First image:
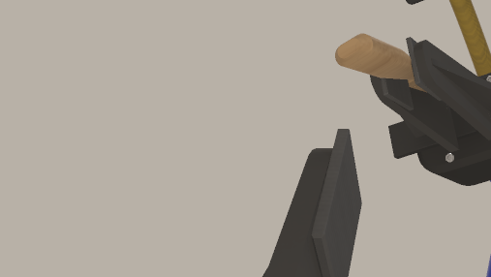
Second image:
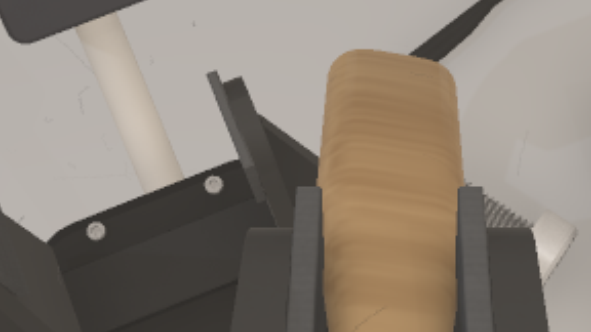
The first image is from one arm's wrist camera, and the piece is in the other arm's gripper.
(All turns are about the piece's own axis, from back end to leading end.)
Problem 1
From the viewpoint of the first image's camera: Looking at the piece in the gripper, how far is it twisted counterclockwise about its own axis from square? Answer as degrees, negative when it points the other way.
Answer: 11

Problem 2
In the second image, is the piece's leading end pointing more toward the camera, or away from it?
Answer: Away

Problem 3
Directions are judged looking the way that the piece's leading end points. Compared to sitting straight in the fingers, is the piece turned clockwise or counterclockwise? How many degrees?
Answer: Clockwise, 11 degrees

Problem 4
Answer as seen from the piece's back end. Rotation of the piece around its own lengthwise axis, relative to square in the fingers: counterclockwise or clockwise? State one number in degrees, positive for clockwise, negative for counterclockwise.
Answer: 11
